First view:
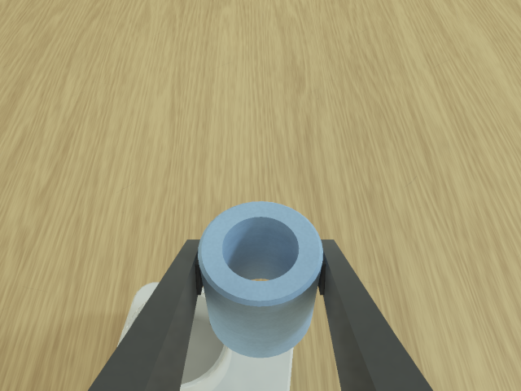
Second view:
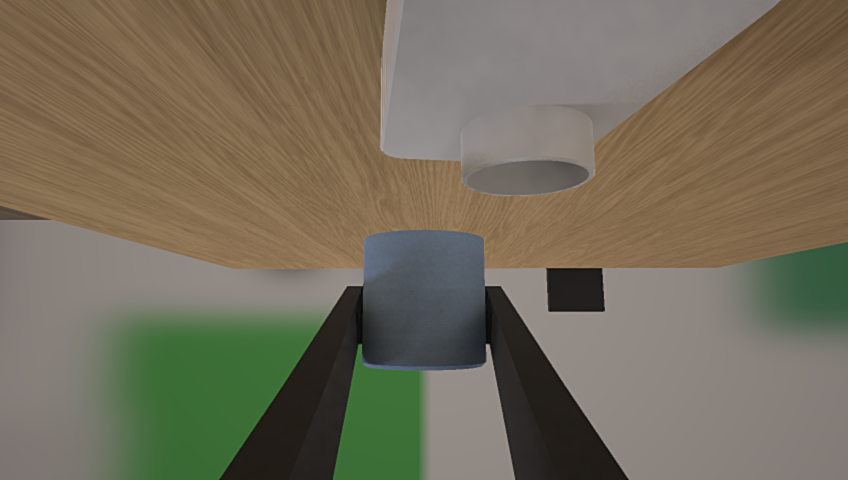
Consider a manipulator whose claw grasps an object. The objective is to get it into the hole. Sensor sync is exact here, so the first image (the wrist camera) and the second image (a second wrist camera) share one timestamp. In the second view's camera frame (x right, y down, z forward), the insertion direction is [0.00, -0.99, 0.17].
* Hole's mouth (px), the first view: (176, 335)
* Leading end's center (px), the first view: (260, 306)
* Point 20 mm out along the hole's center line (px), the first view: (167, 306)
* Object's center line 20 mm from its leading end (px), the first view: (260, 272)
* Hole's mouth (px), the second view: (526, 179)
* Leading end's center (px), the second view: (424, 240)
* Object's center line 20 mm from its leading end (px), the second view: (424, 317)
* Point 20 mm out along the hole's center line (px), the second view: (529, 254)
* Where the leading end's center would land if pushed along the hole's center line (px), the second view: (424, 182)
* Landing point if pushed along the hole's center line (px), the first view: (260, 329)
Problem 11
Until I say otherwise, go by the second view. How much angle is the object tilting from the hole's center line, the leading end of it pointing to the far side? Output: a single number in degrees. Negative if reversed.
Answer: 0
